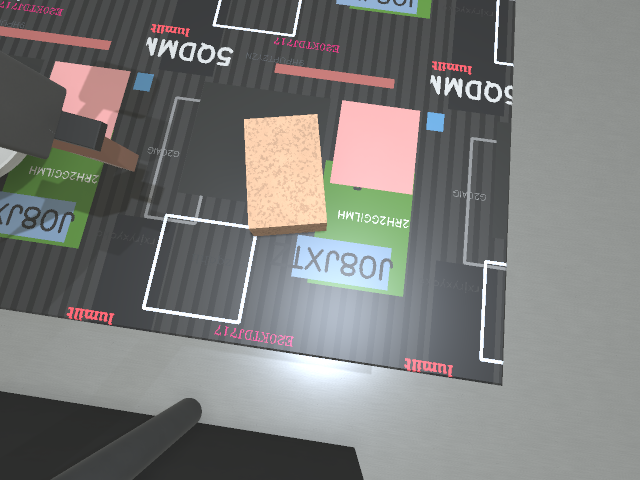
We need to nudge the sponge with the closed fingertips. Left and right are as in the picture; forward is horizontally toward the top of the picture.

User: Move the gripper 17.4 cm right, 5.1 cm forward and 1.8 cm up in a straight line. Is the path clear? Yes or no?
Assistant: Yes
